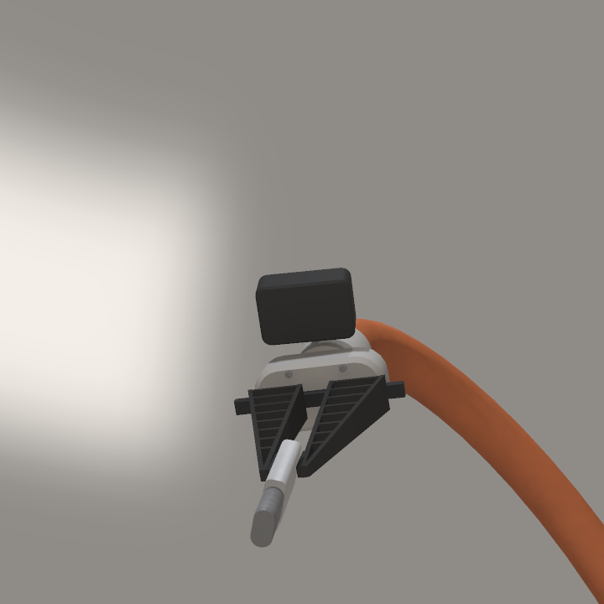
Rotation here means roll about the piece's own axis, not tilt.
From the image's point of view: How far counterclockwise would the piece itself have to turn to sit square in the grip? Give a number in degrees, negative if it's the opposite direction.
20

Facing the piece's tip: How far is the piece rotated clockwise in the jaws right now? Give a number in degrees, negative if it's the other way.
20
